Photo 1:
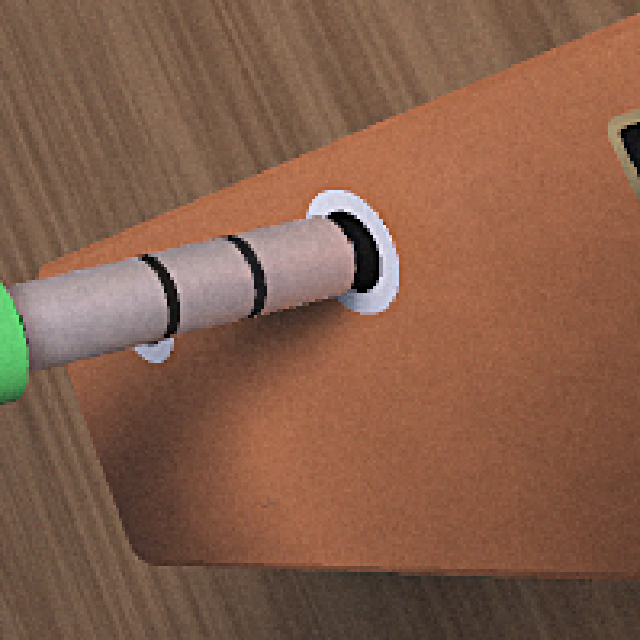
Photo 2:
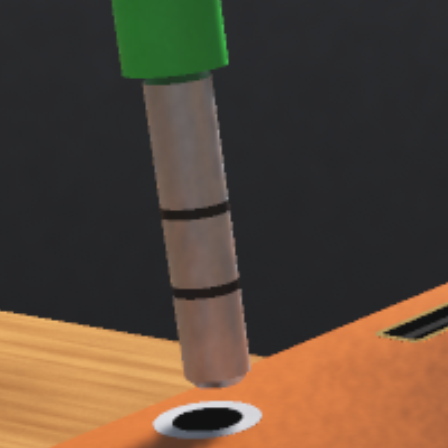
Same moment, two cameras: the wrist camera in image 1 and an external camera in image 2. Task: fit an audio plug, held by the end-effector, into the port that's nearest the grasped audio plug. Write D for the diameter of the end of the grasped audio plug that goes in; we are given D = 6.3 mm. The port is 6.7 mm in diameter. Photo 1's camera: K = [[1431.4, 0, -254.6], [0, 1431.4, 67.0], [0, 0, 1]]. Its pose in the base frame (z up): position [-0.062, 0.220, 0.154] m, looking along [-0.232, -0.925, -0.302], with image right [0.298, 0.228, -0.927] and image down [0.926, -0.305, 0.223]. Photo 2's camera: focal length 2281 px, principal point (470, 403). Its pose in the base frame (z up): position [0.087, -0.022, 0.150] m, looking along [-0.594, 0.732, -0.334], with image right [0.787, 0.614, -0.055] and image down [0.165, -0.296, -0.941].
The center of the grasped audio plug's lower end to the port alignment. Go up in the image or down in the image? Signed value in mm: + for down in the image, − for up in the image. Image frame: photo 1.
+0.2

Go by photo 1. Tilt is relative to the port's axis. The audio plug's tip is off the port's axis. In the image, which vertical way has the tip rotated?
Down

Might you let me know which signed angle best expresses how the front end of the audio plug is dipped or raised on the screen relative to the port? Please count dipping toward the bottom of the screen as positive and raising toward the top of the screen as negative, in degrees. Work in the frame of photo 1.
+3.8°

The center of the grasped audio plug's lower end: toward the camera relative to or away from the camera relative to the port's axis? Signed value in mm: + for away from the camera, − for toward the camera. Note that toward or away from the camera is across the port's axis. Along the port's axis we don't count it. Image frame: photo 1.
-2.2

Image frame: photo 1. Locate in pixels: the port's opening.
(350, 251)

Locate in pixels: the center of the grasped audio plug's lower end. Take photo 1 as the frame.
(335, 253)

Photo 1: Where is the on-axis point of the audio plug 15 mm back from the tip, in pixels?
(171, 292)

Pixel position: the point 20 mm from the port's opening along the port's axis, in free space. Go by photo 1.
(140, 320)

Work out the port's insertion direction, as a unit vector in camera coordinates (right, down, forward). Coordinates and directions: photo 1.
[0.93, -0.22, 0.30]

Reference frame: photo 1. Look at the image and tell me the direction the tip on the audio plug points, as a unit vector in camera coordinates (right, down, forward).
[0.94, -0.16, 0.29]

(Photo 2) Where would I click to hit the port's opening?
(207, 419)

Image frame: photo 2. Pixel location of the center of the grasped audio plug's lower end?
(219, 382)

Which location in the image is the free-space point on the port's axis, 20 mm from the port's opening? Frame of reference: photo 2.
(187, 215)

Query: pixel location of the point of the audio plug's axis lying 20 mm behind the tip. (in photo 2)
(190, 175)

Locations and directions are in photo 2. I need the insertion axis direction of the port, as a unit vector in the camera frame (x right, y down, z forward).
[0.05, 0.94, 0.33]

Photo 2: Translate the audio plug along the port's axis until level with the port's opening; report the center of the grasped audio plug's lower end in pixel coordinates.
(222, 412)

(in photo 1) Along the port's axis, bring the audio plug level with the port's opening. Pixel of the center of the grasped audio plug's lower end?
(366, 243)

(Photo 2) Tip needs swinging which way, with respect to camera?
Away from the camera.

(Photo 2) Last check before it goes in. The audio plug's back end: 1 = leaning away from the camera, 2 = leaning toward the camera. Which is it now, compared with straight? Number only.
1
